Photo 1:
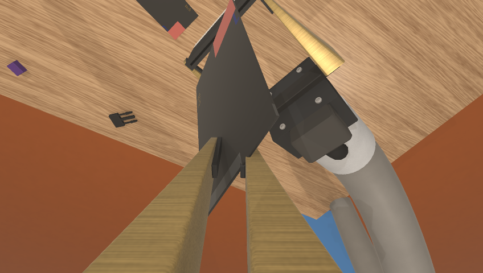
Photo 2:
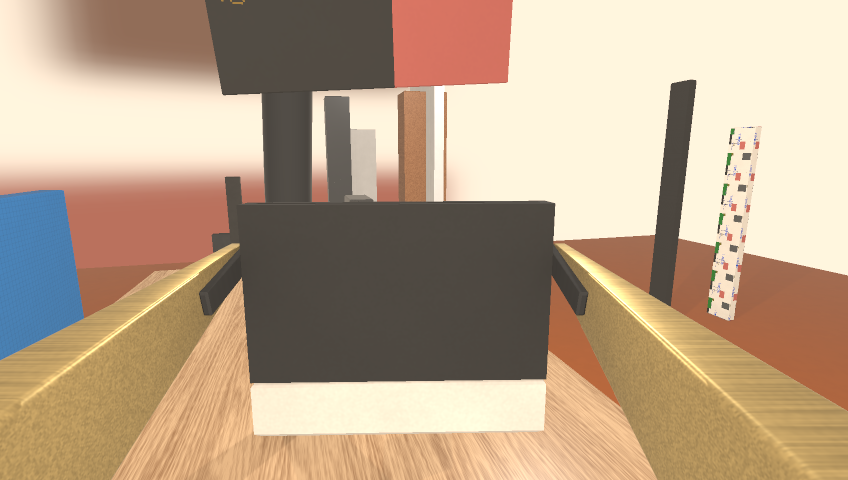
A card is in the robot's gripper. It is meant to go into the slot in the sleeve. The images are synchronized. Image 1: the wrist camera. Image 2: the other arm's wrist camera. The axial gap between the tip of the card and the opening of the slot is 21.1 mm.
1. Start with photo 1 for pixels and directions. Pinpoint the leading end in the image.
(212, 47)
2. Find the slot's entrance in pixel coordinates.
(218, 34)
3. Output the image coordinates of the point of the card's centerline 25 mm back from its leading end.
(215, 72)
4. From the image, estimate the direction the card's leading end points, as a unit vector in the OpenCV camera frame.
[-0.14, -0.71, 0.69]
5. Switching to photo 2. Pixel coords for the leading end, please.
(380, 88)
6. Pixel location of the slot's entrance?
(397, 202)
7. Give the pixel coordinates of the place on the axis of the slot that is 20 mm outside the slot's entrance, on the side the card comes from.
(396, 94)
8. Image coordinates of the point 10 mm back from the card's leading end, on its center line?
(377, 27)
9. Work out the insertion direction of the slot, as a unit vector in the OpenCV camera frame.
[0.00, 0.99, 0.17]
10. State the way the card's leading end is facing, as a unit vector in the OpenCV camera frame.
[0.02, 0.92, 0.39]
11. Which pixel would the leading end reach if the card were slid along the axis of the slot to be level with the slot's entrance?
(382, 202)
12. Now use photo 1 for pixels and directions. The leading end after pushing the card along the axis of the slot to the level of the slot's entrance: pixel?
(215, 37)
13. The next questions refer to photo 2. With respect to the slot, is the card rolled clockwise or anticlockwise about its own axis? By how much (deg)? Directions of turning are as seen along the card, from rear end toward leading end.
anticlockwise, 21 deg
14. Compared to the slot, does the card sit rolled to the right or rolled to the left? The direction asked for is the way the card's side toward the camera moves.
right
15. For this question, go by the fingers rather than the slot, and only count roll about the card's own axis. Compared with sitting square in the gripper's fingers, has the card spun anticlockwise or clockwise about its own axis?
clockwise
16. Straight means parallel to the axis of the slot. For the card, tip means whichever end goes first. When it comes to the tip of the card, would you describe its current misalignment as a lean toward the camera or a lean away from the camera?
Away
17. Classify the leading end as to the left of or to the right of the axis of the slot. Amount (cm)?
left, 0.28 cm
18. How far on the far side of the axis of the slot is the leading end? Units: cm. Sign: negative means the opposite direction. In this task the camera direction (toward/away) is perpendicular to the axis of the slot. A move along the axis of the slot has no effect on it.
0.02
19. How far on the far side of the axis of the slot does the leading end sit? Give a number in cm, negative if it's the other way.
0.02
